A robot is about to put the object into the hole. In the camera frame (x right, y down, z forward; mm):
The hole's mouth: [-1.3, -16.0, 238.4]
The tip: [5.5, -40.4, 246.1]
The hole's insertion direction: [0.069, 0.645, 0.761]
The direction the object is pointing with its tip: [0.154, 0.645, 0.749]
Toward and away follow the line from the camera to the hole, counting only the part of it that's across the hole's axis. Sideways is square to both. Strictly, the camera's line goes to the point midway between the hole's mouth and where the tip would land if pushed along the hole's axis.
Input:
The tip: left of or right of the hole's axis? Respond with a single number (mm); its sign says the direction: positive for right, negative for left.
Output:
8.7
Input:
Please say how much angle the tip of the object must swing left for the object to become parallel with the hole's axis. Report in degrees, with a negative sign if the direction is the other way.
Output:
5
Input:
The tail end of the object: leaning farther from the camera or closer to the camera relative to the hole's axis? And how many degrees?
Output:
1° farther
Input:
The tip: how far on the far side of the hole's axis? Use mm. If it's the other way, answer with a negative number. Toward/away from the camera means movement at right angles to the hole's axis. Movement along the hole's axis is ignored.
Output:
23.2
